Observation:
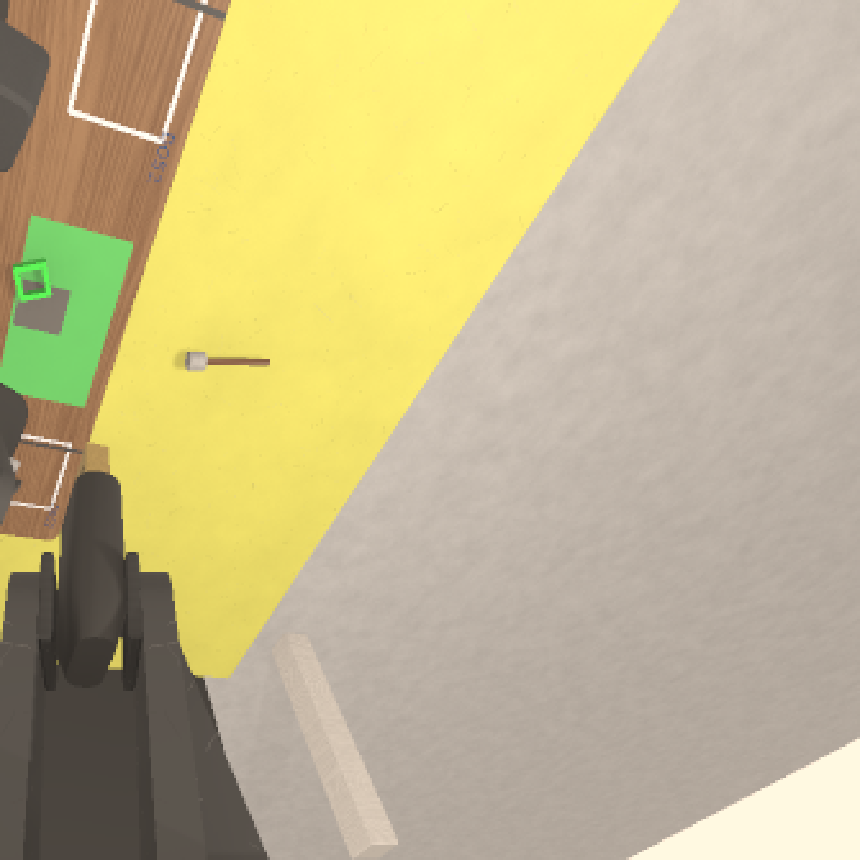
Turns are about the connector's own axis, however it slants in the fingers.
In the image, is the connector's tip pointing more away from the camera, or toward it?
Away

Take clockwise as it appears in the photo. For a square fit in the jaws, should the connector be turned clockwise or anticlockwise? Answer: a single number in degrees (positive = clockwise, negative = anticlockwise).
-14

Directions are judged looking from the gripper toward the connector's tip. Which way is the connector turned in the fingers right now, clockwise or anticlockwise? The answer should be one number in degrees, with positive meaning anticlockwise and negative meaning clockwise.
-14
